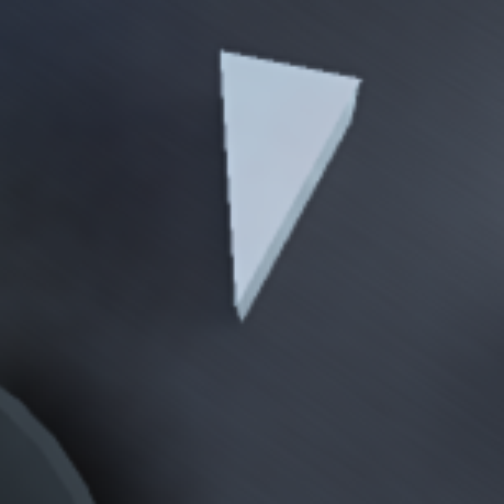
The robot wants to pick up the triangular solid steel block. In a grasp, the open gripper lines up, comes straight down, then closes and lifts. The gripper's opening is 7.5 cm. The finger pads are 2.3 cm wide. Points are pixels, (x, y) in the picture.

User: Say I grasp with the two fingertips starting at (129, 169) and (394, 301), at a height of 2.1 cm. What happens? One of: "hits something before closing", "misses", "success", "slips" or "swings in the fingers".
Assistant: success
